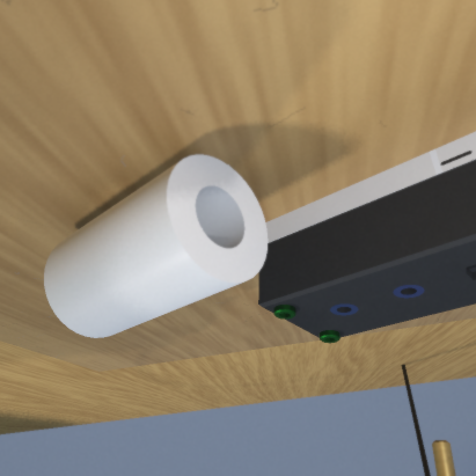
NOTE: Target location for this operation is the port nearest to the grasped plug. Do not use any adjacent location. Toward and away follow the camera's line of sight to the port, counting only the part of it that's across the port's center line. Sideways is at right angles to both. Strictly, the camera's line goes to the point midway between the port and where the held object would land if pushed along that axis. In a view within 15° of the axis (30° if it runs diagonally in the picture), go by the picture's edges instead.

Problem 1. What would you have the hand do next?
Shift the grasped plug 1.7 mm left and 2.4 mm towards the camera. Then guide it straight in.
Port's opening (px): [408, 291]
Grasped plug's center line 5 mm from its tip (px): [444, 464]
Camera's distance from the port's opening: 15.7 cm
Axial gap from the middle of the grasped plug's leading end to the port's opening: 37.1 mm
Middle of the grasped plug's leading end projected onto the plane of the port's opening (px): [415, 294]
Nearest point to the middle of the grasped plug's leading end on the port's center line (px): [432, 438]
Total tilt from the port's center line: 0°
